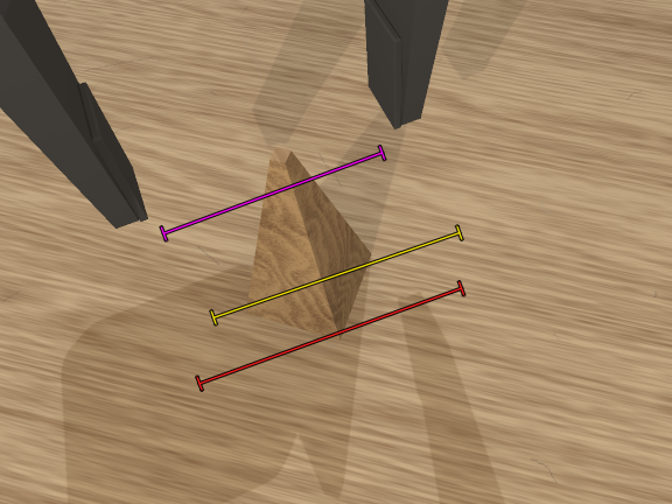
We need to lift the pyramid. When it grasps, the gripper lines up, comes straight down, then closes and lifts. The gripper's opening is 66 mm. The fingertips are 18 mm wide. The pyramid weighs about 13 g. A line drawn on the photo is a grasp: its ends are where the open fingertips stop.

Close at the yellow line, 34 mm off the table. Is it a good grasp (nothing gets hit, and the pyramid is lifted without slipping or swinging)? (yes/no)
no
